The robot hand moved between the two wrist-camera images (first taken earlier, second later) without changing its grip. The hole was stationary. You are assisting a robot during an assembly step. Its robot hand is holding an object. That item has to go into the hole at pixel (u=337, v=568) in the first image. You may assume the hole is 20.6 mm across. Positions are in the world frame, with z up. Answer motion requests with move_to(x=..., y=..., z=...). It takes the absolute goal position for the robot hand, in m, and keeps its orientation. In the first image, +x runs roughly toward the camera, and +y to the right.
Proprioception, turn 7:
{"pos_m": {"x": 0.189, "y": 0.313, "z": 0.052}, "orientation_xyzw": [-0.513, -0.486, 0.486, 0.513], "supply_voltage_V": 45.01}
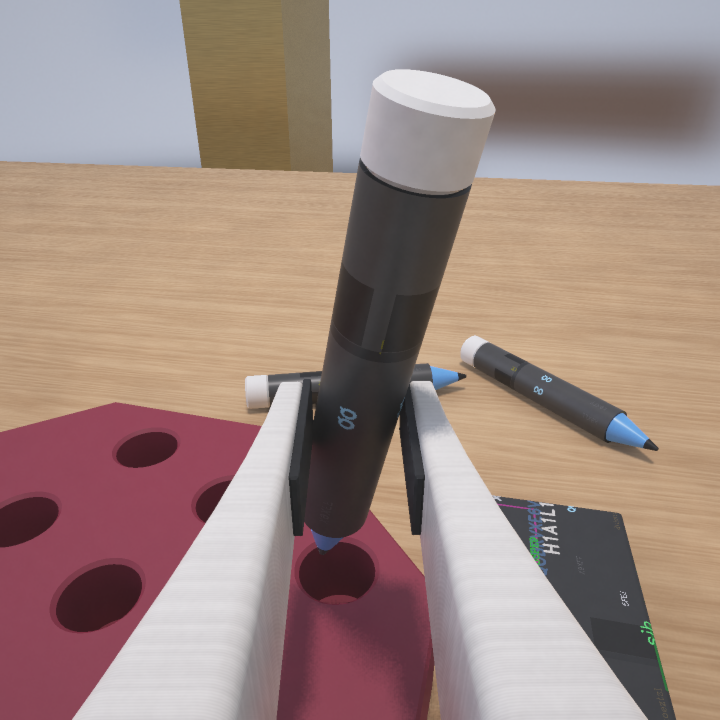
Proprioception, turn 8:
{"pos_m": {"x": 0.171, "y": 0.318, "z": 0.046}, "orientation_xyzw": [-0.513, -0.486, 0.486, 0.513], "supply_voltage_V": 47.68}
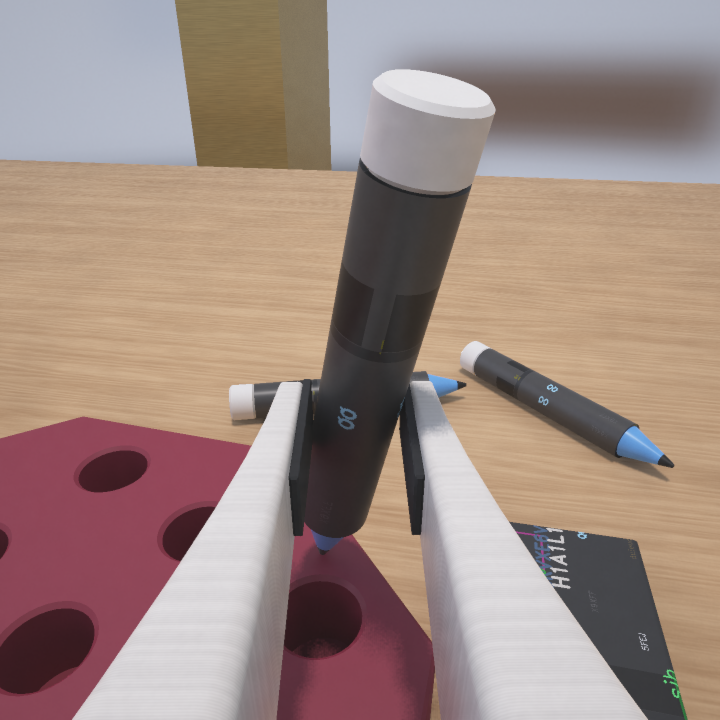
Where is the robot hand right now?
{"x": 0.171, "y": 0.318, "z": 0.046}
